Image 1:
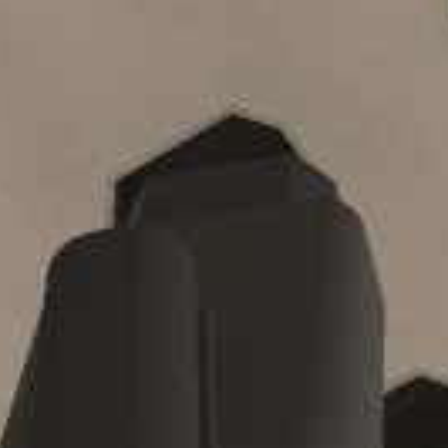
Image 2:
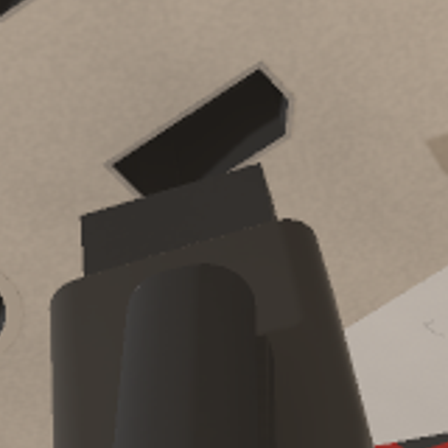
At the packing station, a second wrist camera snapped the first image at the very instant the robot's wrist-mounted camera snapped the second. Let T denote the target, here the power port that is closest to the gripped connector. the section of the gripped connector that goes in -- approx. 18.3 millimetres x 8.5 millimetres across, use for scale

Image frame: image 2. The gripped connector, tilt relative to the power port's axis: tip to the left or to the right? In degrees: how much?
0 degrees
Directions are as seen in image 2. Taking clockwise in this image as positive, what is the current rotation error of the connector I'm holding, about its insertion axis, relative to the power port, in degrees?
+20°
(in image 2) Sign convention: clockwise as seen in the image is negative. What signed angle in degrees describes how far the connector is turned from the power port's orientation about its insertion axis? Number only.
-20
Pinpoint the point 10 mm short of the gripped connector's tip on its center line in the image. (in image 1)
(221, 274)
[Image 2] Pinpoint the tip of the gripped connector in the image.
(181, 220)
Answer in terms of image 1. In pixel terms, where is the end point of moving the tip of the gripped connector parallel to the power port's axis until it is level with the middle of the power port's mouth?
(242, 160)
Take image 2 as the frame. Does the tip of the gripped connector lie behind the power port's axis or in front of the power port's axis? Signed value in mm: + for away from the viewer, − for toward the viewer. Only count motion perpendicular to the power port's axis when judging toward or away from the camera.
2.2
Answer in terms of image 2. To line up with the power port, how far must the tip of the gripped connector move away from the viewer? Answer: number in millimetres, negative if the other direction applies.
-2.2
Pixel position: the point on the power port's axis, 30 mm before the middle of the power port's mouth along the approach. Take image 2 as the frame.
(252, 364)
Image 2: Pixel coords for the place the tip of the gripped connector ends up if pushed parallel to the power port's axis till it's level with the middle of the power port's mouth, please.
(173, 166)
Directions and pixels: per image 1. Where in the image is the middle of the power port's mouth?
(200, 185)
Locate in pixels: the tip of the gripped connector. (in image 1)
(233, 206)
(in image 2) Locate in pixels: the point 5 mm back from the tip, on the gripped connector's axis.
(186, 253)
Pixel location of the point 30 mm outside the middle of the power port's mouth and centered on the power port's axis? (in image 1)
(151, 380)
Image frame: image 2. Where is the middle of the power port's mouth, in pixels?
(209, 142)
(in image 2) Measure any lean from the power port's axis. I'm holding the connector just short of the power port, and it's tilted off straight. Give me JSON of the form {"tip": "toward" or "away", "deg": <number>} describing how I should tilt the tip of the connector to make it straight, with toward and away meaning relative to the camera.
{"tip": "toward", "deg": 3}
